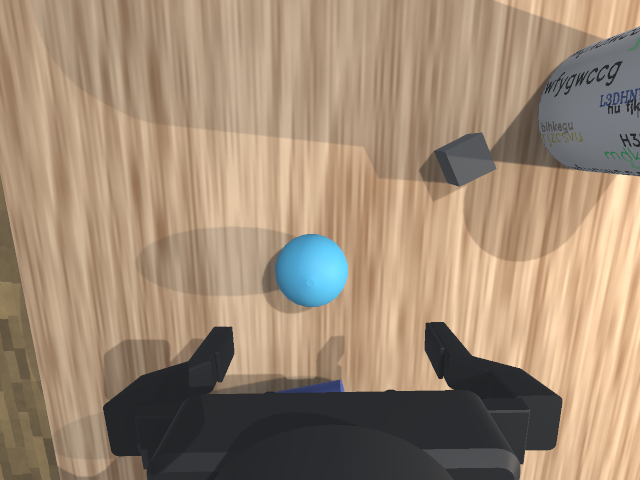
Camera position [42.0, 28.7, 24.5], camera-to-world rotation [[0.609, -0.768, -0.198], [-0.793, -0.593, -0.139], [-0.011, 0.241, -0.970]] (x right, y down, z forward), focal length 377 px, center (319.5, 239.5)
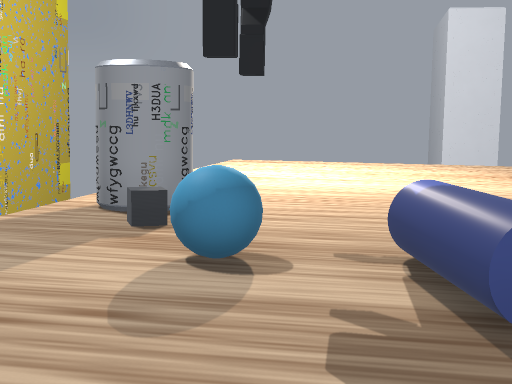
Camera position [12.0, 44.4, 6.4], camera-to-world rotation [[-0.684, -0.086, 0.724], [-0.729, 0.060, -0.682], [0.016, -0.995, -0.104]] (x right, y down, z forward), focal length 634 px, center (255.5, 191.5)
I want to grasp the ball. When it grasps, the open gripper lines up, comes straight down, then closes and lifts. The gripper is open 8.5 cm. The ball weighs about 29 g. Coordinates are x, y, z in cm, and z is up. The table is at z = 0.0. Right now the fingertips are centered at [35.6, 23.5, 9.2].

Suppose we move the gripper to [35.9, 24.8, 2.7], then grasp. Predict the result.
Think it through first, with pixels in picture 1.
Open fingertips: [243, 270] and [384, 267]
Their height above the table: 2.7 cm
Way in: clear.
The fingers overlap it by 1.8 cm from their tips.
Width at the pads: 4.3 cm
Once gripped, the pads press on it about 10° from head-on.
Weight: about 29 g
Center of mass: [311, 270], 0.2 cm horizontally from the middle of where it's gripped
The pads can hold that.
Answer: It's held firmly, and lifts cleanly.
